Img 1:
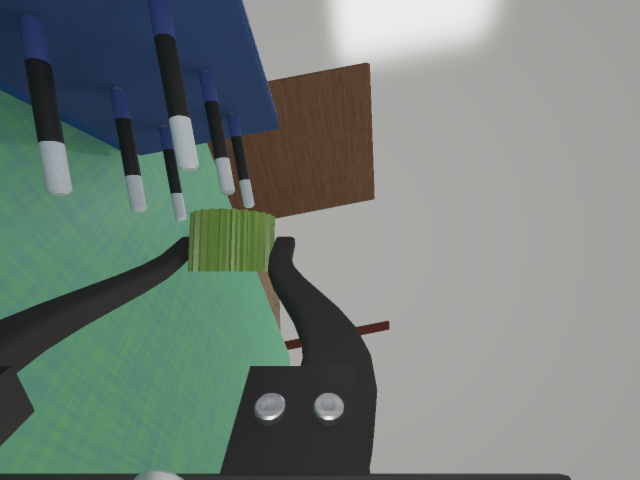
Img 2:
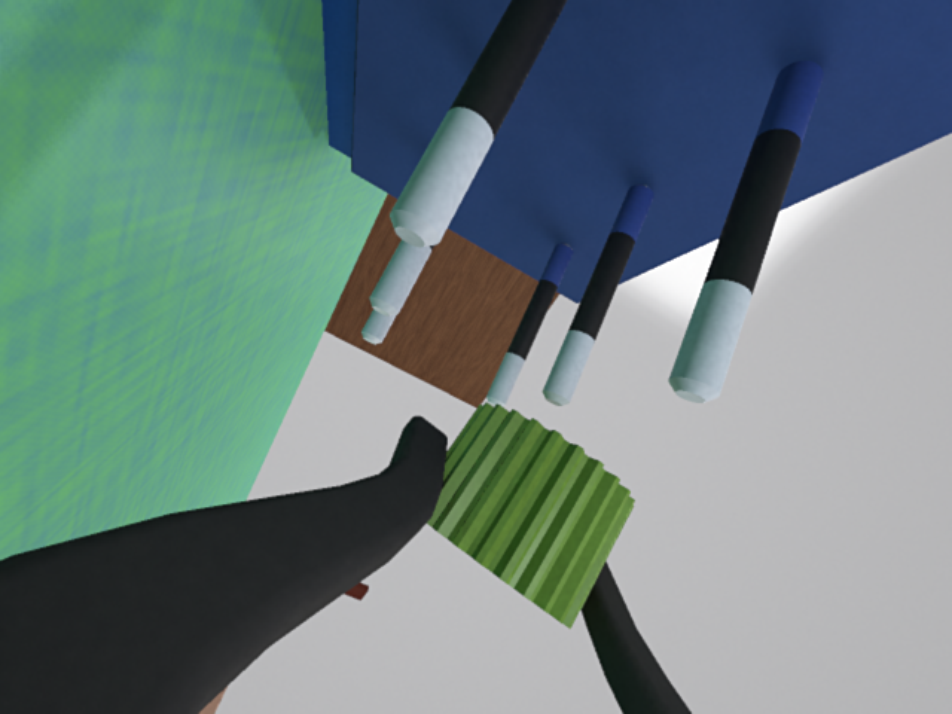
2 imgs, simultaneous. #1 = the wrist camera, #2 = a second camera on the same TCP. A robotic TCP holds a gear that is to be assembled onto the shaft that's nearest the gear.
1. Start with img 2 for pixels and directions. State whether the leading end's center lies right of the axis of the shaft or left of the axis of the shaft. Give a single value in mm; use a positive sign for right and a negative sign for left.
3.0
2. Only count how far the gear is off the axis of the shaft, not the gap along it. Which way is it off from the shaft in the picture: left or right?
Right
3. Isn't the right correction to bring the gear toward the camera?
No
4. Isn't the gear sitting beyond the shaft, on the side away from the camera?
No
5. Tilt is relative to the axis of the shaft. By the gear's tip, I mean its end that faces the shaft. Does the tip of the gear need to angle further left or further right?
Further left
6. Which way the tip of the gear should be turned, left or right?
It should be turned to the left.
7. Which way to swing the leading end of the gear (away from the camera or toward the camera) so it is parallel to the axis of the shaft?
toward
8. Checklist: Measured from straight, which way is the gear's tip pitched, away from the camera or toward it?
The tip is pitched 7.7° away from the camera.
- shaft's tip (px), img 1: (228, 194)
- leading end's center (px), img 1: (234, 216)
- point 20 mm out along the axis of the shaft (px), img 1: (238, 247)
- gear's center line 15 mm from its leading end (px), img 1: (232, 258)
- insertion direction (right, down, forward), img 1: [-0.19, -0.98, 0.03]
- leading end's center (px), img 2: (550, 456)
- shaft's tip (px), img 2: (553, 402)
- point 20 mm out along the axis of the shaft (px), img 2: (507, 512)
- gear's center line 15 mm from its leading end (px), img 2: (501, 538)
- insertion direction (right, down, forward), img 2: [0.42, -0.88, 0.23]
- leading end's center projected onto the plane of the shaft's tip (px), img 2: (571, 406)
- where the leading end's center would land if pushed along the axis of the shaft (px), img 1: (229, 191)
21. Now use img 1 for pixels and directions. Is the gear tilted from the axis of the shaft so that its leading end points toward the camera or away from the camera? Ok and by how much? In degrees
away, 0.5 deg
